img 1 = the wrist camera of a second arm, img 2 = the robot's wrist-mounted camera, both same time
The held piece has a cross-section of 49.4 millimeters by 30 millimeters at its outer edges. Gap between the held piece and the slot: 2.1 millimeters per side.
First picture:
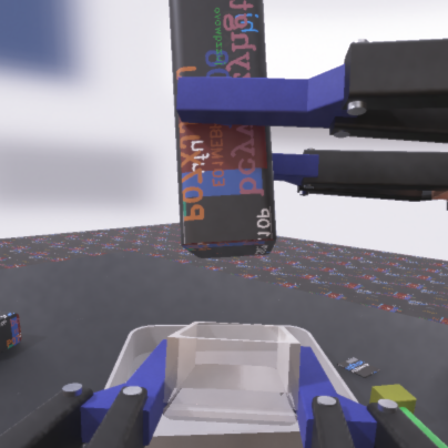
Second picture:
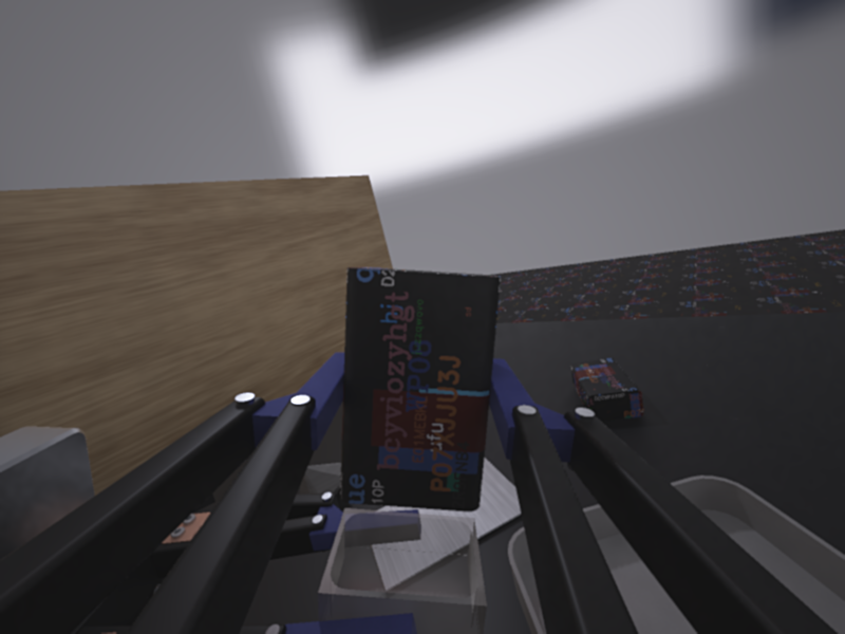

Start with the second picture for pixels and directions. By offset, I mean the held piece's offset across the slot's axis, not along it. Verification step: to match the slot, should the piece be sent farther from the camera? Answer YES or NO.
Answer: NO
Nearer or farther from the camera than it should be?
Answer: farther
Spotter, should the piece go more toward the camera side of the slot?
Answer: Yes
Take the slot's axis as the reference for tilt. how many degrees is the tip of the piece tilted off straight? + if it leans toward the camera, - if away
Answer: +6°
